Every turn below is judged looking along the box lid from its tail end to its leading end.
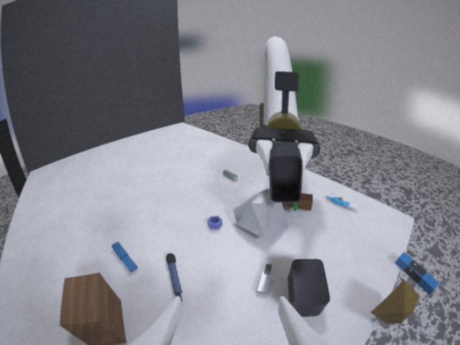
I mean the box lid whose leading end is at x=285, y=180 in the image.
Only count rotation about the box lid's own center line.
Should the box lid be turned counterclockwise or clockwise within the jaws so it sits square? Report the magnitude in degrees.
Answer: Counterclockwise, 5.4°

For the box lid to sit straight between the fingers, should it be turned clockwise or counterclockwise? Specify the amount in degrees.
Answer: Counterclockwise, 5.4°

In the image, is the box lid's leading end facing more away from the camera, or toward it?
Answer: Toward
